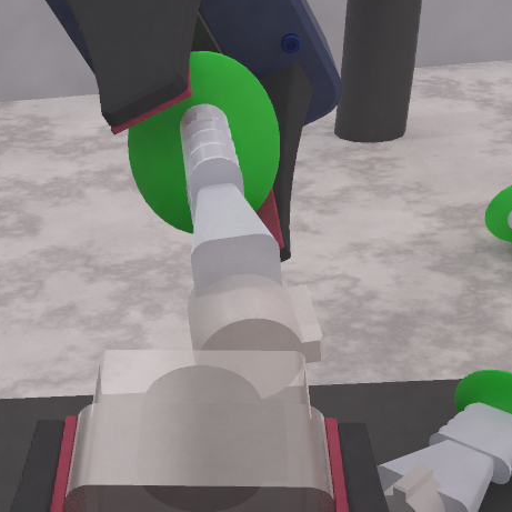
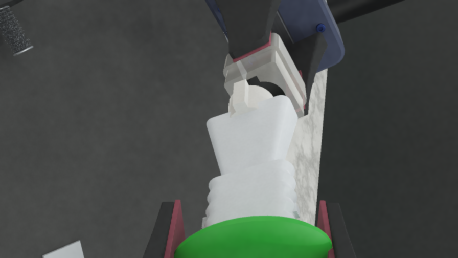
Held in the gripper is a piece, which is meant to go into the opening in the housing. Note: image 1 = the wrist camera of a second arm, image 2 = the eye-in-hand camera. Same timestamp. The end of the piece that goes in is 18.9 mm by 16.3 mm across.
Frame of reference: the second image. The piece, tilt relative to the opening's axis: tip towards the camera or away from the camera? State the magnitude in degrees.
towards, 6°
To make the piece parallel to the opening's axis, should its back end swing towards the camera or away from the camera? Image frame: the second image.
towards
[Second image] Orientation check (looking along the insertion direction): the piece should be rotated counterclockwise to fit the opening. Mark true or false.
True
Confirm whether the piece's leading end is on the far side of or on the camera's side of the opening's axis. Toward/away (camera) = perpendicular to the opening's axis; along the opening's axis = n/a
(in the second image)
camera's side
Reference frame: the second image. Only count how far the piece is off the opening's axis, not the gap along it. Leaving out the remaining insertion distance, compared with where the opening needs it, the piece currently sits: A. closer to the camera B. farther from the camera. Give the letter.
A
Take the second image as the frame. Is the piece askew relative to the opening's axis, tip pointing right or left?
left
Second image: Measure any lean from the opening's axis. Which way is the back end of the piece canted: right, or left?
It's canted right.
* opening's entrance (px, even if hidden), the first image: (202, 411)
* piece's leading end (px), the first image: (251, 360)
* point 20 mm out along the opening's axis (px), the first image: (203, 317)
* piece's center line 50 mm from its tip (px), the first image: (212, 185)
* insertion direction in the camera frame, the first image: [-0.03, 0.55, -0.83]
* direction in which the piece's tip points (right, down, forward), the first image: [0.08, 0.53, -0.84]
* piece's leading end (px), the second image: (251, 103)
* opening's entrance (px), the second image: (264, 100)
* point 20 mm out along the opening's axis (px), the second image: (263, 129)
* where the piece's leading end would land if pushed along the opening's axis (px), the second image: (253, 87)
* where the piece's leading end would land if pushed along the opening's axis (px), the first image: (253, 418)
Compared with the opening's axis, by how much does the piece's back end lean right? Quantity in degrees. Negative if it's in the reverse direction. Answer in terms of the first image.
-7
